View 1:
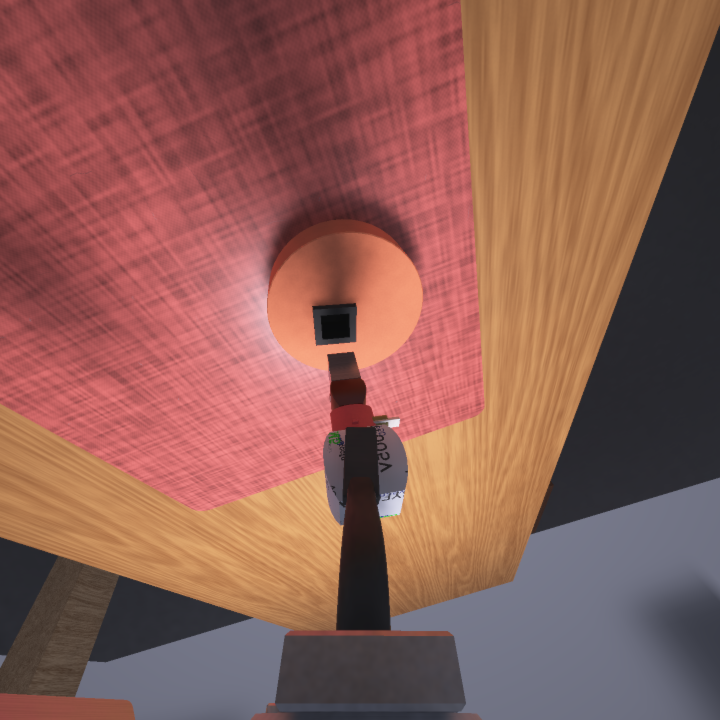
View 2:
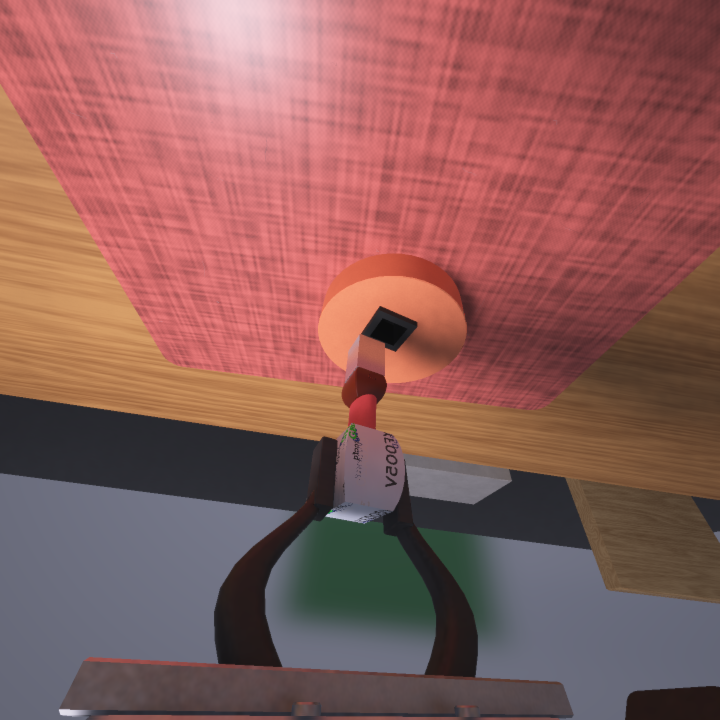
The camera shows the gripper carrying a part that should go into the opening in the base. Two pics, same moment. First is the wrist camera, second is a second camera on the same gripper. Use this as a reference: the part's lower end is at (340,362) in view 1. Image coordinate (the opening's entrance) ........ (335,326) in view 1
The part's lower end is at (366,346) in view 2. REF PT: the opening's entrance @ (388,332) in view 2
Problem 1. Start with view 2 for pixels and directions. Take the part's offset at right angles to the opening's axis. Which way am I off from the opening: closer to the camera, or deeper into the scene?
Closer to the camera.
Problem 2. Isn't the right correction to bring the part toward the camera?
No
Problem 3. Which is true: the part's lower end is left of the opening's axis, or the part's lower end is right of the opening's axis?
left
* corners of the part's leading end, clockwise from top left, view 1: (327,354), (353,351), (353,370), (328,373)
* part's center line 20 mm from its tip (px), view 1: (346,389)
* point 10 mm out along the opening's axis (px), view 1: (338,337)
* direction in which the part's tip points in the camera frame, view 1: [-0.18, -0.61, 0.77]
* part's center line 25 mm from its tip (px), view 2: (363,387)
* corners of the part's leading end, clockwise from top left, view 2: (360,333), (384,342), (372,358), (349,349)
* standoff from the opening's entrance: 16 mm
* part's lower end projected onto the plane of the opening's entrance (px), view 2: (368,324)
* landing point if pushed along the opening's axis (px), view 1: (337,344)
